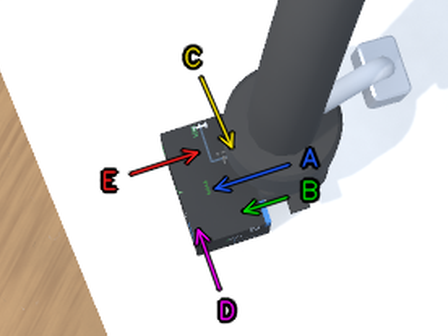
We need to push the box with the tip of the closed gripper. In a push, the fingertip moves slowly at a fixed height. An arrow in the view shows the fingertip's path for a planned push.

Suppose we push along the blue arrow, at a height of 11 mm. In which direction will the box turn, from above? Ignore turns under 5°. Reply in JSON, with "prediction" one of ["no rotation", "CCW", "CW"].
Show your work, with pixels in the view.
The push goes from (288, 164) to (215, 188).
In the view, it goes mostly left.
The center of mass is at (215, 184).
The push's line passes through the center of mass.
Pushing left, through the center of mass, slides it with almost no turn.
Answer: {"prediction": "no rotation"}
